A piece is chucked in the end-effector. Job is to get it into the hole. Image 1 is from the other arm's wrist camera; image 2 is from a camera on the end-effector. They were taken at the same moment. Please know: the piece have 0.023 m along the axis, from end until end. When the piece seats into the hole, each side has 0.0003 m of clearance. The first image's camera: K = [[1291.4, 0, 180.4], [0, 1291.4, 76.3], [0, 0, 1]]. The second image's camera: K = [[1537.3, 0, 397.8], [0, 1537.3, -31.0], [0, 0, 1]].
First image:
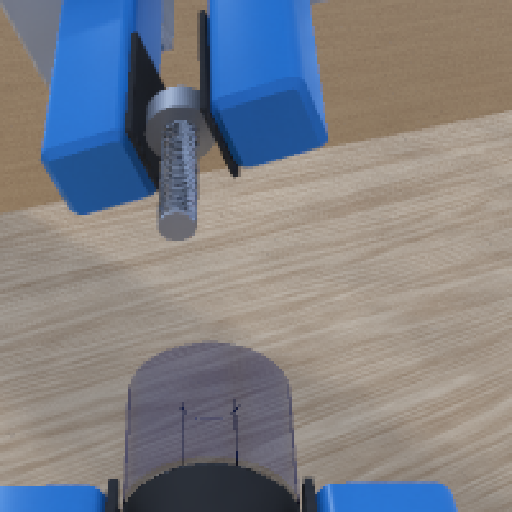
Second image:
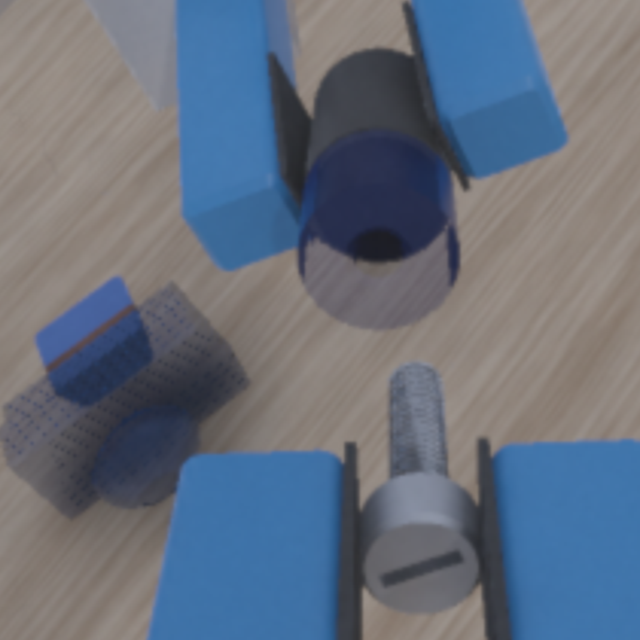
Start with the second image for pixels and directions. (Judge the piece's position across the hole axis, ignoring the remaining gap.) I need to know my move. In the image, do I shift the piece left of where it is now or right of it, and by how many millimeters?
Left of it, 3.4 mm

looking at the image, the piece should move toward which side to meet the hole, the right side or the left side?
the left side

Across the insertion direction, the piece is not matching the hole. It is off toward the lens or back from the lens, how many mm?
Toward the lens, 1.3 mm.

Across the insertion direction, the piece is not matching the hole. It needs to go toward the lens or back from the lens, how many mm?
Back from the lens, 1.3 mm.

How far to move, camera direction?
1.3 mm away from the camera.

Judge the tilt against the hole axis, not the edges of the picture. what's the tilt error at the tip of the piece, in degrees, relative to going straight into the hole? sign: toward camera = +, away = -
+2°

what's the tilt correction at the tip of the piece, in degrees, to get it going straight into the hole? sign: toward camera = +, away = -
-2°
